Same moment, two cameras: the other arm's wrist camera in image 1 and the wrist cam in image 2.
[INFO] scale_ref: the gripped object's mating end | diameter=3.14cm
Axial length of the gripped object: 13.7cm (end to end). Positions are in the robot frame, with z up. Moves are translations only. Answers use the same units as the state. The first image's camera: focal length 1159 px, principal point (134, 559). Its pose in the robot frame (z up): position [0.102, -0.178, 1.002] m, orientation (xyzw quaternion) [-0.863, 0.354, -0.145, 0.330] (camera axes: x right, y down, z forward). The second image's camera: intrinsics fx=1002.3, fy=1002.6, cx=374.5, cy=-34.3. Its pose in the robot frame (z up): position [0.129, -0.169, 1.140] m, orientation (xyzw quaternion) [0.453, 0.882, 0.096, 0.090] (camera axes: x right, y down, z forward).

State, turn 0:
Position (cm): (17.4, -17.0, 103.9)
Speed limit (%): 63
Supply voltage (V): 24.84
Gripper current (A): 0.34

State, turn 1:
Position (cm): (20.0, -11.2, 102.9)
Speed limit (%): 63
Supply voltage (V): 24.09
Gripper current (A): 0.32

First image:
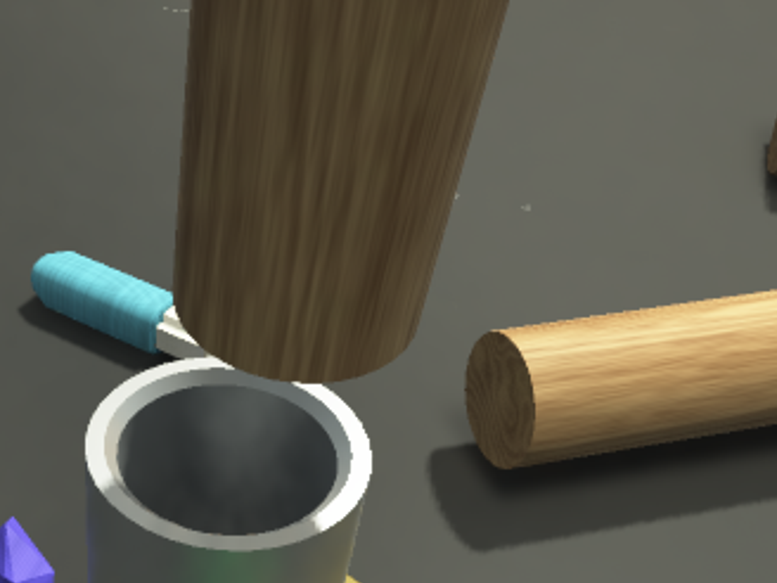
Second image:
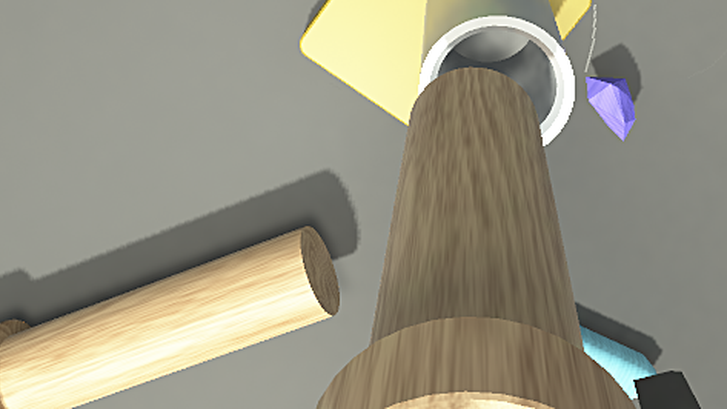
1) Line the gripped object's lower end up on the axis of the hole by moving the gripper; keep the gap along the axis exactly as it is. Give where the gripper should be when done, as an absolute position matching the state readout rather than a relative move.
(19.6, -10.7, 102.9)
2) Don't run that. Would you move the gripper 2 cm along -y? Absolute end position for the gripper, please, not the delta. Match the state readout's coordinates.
(20.0, -13.2, 102.9)
